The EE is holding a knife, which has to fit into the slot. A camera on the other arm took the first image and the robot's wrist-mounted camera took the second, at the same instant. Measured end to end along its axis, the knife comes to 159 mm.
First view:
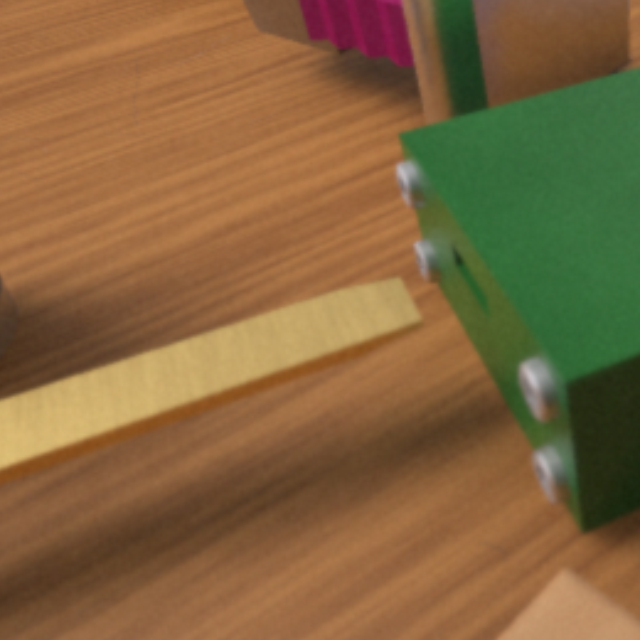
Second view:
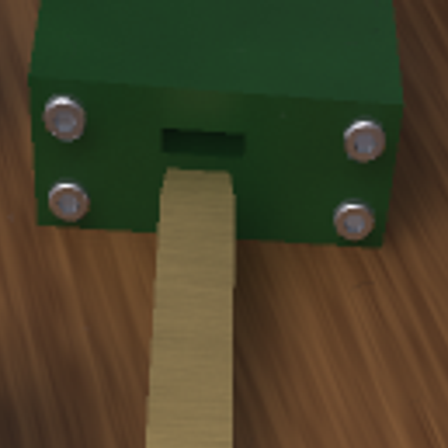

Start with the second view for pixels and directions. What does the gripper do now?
It's lined up and straight, so guide it straight in.
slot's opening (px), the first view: (470,280)
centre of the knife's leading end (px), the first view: (411,300)
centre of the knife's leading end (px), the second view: (198,174)
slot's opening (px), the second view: (202,143)
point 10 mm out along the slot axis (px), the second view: (201,179)
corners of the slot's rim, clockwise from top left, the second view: (161,128), (245,134), (243,159), (160,153)
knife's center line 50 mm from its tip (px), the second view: (191,382)
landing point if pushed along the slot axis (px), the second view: (199,146)
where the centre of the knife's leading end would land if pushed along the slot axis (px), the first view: (469,281)
